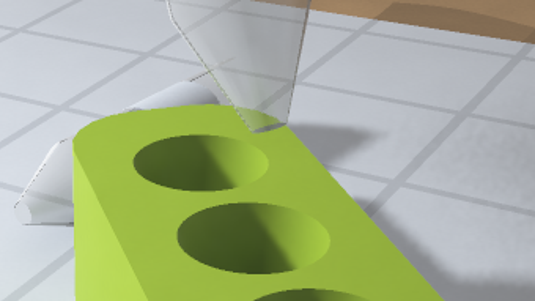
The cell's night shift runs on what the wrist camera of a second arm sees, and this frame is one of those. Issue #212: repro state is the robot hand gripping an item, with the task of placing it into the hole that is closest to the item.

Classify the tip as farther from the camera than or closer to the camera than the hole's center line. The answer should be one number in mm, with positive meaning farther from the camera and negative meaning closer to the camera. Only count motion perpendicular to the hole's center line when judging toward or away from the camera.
2.3
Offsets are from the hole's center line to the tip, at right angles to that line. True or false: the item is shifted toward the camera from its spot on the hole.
False
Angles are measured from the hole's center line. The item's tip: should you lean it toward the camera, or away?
away
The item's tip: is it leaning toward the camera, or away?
toward
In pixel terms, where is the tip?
(269, 127)
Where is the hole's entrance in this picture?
(252, 236)
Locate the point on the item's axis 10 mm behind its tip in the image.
(249, 34)
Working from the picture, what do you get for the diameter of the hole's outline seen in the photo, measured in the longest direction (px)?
153
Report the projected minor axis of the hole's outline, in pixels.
71
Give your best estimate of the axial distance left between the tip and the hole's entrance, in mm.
12.0
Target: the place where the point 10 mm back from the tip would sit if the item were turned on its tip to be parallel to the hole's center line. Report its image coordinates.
(277, 35)
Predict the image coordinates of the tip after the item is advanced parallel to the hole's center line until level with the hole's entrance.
(260, 227)
